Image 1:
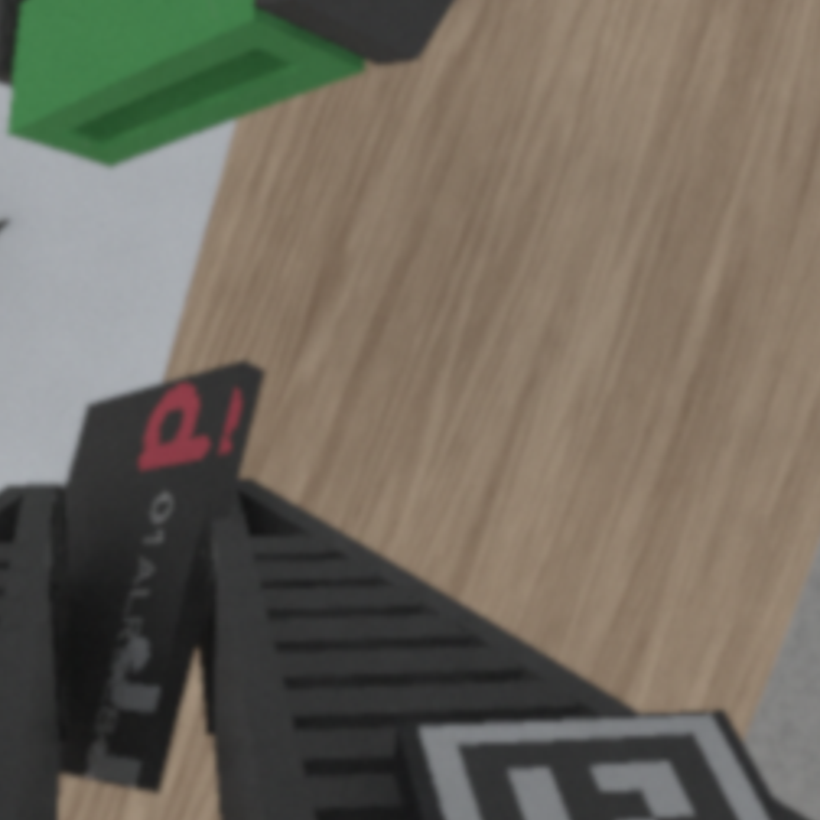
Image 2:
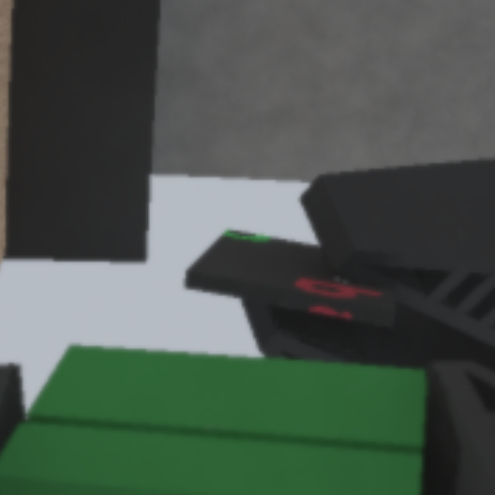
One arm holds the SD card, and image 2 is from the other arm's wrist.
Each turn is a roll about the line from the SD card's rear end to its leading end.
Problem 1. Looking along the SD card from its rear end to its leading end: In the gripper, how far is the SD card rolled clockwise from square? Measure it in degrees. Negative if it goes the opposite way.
31.3
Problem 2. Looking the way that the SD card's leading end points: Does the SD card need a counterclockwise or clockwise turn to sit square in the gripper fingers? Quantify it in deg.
Counterclockwise, 31.3 deg
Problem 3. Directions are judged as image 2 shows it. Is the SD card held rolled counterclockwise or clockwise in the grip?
Counterclockwise
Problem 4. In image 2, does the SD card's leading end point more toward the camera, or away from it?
Toward
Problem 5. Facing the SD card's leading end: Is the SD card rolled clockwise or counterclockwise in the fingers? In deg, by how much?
Counterclockwise, 31.3 deg
